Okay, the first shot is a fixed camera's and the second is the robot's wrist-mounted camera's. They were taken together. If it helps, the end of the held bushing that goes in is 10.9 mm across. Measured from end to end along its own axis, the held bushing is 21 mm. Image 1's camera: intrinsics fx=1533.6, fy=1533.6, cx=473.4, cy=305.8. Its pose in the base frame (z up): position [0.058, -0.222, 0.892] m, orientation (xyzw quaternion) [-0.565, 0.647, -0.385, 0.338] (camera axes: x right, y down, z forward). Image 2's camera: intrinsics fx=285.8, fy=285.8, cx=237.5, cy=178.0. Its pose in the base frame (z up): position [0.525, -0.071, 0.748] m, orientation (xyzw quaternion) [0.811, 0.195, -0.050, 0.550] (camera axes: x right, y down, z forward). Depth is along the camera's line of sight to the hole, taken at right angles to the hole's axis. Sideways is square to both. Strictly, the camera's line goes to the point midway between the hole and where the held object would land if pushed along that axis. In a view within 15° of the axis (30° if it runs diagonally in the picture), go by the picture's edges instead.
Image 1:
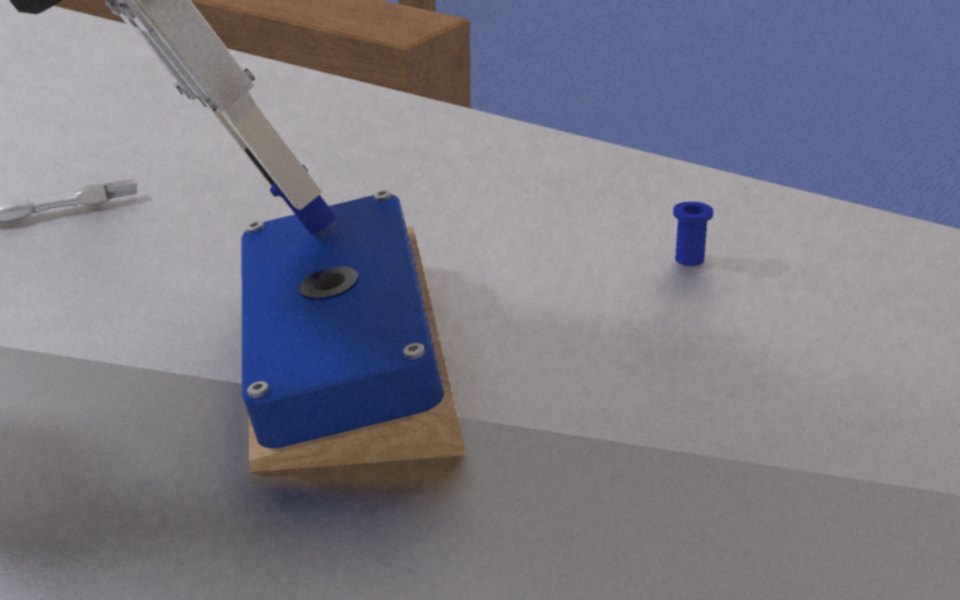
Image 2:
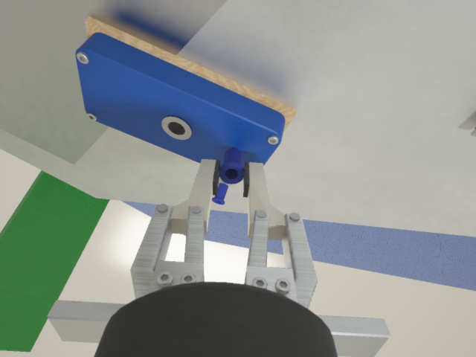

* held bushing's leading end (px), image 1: [322, 224]
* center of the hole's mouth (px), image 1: [328, 281]
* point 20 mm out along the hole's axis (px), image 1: [313, 227]
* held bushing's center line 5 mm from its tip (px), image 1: [314, 213]
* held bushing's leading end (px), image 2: [232, 155]
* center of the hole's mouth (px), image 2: [176, 128]
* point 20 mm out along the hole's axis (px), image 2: [164, 152]
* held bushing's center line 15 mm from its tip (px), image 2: [232, 168]
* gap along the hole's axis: 2.2 mm
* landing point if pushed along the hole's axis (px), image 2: [233, 153]
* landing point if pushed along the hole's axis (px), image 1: [324, 229]
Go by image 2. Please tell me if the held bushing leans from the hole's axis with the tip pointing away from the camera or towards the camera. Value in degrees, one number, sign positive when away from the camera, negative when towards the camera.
22
